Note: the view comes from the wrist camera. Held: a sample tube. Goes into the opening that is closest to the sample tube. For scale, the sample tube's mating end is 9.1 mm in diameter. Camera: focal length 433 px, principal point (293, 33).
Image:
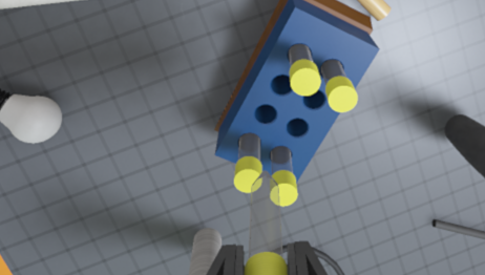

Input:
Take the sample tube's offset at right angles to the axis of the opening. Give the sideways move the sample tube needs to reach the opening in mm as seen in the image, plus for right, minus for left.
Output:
+0.7 mm

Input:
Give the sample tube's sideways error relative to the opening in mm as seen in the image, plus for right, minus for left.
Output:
-0.7 mm

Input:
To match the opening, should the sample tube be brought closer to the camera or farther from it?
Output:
Farther

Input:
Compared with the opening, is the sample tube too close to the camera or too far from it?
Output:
Too close
